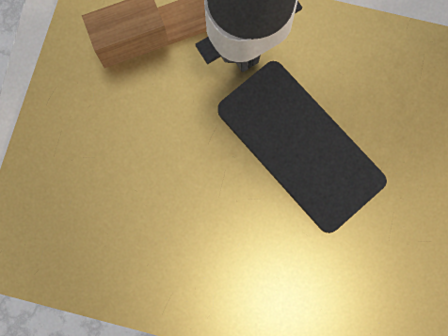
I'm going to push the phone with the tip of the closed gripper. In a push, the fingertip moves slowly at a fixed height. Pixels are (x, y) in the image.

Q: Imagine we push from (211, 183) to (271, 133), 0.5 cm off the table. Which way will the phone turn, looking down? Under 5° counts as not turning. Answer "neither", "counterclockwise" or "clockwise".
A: clockwise
